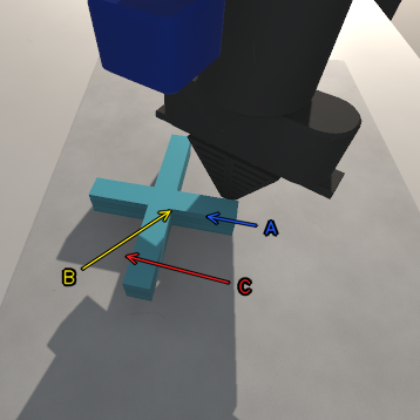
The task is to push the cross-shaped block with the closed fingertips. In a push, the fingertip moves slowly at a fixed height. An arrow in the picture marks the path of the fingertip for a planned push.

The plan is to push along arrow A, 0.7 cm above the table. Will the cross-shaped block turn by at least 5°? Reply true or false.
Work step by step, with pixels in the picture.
The push goes from (255, 225) to (208, 216).
In the picture, it goes mostly left.
The center of mass is at (163, 206).
The push's line passes through the center of mass.
Pushing left, through the center of mass, slides it with almost no turn.
Answer: false
